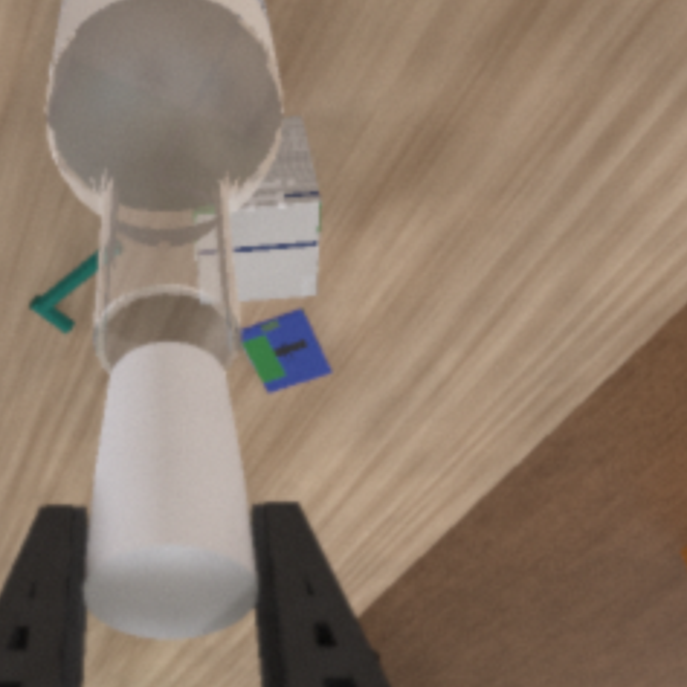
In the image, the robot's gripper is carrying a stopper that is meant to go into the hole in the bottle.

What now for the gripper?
It's lined up and straight, so push it straight in.
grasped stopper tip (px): [168, 385]
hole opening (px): [167, 344]
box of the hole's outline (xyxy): [102, 293, 232, 389]
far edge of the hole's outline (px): [168, 390]
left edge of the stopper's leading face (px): [109, 386]
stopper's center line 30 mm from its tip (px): [169, 556]
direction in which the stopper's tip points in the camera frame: [0.00, -0.73, 0.68]
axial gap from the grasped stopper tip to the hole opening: 8.9 mm
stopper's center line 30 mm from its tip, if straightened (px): [170, 556]
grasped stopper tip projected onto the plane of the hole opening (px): [167, 344]
